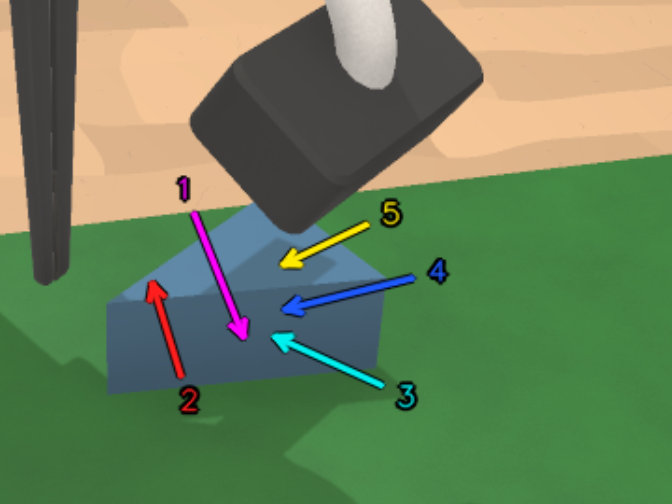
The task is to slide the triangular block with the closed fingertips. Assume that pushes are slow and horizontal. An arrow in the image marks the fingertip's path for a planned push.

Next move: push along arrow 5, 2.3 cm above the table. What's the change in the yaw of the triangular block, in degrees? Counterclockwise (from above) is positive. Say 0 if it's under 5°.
0
